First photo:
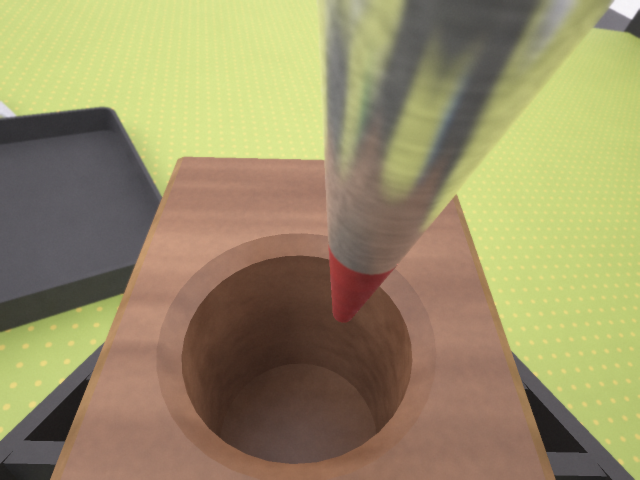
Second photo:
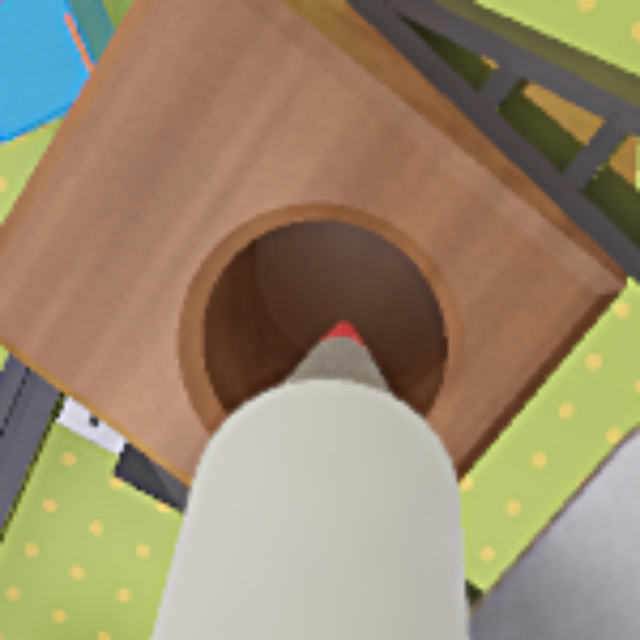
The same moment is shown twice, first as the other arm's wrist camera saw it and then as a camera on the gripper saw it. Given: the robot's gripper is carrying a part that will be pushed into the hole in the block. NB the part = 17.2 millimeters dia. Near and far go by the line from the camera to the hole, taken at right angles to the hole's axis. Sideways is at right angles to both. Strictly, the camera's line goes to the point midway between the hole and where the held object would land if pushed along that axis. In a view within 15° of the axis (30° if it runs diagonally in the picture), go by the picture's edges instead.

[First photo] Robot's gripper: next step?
Tilt the part's back end 5° left and 4° to the far side, pivoting on its leading end. Move the part 3.8 mm left. Then guide it straight in.

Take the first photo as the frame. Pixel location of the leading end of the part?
[342, 313]

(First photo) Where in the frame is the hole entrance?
[297, 330]

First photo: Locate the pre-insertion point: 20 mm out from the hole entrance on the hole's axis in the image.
[295, 139]

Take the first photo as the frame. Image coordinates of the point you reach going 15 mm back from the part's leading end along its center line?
[385, 184]

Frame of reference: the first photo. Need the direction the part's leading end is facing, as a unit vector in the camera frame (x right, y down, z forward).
[-0.11, 0.63, 0.77]

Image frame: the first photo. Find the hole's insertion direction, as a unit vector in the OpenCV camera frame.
[-0.02, 0.70, 0.72]

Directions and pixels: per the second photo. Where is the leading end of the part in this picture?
[343, 332]

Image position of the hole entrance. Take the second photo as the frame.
[320, 355]

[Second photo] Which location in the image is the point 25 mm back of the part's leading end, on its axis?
[332, 438]

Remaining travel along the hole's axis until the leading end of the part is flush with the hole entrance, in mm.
3.1 mm

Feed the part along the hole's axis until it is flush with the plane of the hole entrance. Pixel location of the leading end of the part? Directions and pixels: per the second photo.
[349, 320]

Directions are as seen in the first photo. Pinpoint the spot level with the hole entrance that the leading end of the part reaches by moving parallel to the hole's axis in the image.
[340, 333]

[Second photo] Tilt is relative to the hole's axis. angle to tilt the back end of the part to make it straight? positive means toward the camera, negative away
-4°

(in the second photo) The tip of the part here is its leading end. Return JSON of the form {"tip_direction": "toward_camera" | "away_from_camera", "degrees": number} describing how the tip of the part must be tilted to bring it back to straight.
{"tip_direction": "toward_camera", "degrees": 4}

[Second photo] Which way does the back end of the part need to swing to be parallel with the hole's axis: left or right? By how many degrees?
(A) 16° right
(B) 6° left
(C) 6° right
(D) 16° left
B

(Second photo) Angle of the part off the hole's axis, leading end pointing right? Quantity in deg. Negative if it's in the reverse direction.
-6

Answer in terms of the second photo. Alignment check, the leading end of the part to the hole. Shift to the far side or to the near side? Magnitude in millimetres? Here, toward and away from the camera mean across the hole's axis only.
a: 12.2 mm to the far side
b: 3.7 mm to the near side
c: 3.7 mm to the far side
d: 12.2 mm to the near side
c

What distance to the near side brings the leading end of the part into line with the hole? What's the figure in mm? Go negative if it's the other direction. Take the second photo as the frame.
-3.7
